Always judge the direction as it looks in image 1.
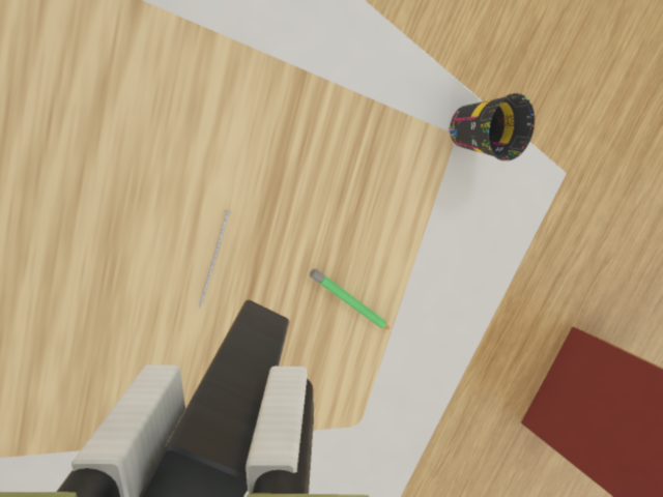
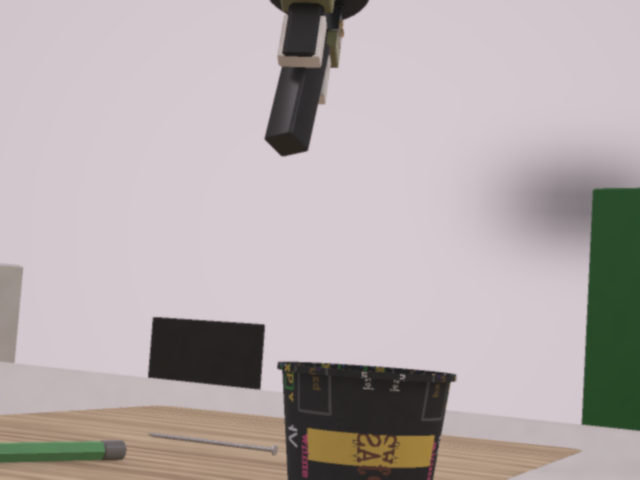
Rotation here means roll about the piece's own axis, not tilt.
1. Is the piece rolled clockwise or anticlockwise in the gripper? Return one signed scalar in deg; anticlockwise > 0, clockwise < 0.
-28

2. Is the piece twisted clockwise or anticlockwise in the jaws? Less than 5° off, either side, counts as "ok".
Clockwise
